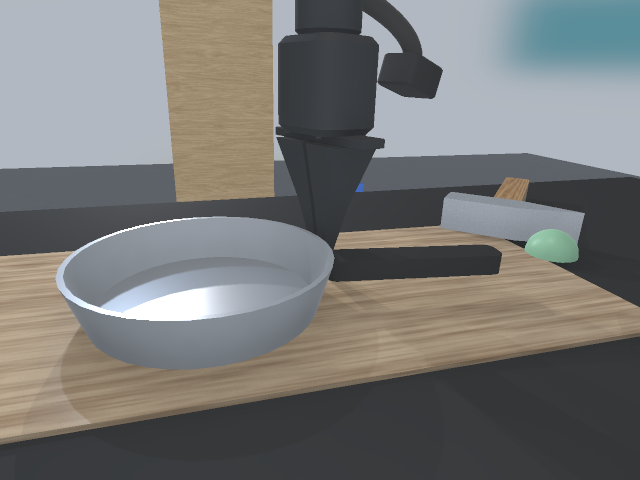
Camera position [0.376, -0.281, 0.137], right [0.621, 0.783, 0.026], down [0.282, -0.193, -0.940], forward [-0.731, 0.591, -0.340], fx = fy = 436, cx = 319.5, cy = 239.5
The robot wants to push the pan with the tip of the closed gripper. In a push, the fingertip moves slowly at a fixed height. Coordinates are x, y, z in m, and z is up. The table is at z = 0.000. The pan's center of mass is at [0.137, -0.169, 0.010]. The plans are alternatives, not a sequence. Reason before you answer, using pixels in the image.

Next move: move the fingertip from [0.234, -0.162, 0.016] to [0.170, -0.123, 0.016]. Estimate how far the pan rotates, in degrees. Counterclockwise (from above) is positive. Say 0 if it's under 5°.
Center of mass: [221, 286]
Path: [324, 343] to [308, 278]
Looking along the push, its line passes 0.057 m right of the center of mass.
Pushing on the right turns it counterclockwise.
Answer: 27

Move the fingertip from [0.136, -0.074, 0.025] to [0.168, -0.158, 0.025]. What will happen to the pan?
Center of mass: [221, 286]
Path: [333, 237] to [260, 277]
Looking along the push, its line passes 0.032 m left of the center of mass.
Pushing on the left turns it clockwise.
Answer: It slides, and turns clockwise by about 20° (seen from above).

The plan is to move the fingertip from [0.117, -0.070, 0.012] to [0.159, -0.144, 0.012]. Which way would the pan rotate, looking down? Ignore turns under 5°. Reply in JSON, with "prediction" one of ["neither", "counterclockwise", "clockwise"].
Center of mass: [221, 286]
Path: [321, 244] to [272, 286]
Looking along the push, its line passes 0.031 m left of the center of mass.
Pushing on the left turns it clockwise.
Answer: {"prediction": "clockwise"}

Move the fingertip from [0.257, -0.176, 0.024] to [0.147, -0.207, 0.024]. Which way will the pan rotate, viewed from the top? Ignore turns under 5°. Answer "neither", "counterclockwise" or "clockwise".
Center of mass: [221, 286]
Path: [331, 362] to [167, 288]
Looking along the push, its line passes 0.039 m left of the center of mass.
Pushing on the left turns it clockwise.
Answer: clockwise

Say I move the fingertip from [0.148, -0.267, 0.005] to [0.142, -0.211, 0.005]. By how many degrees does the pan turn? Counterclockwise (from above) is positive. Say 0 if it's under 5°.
Center of mass: [221, 286]
Path: [52, 354] to [161, 316]
Looking along the push, its line passes 0.001 m right of the center of mass.
That leaves almost no lever to turn it.
Answer: 0
